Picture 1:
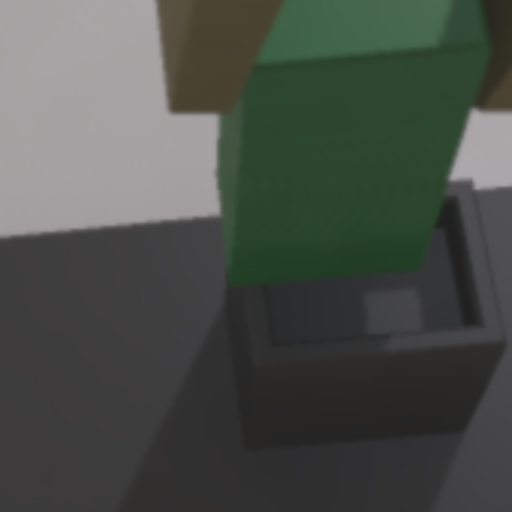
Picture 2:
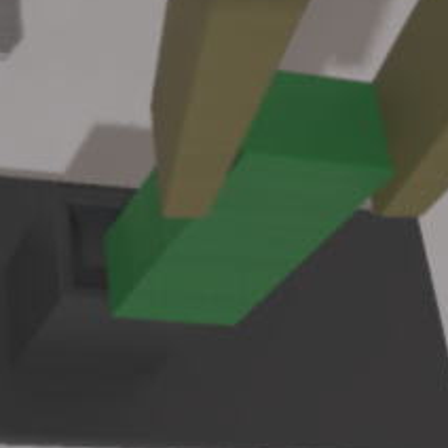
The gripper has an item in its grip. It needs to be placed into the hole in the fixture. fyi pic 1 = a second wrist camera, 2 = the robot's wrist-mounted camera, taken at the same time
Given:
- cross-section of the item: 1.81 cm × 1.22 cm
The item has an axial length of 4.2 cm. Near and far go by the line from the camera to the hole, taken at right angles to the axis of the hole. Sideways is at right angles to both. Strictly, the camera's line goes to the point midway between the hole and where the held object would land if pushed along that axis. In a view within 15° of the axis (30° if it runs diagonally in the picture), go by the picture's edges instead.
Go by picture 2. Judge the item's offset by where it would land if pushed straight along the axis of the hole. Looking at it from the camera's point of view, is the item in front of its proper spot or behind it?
front
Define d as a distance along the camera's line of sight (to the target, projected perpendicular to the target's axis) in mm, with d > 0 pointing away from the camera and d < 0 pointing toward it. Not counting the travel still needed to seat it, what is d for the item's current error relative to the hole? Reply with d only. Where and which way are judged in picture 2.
-1.5
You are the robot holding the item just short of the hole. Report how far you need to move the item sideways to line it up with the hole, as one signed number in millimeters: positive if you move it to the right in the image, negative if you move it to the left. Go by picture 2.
-6.5 mm
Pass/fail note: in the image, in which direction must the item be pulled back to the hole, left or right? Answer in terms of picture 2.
Left
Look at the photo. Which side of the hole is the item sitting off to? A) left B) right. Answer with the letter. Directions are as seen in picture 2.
B
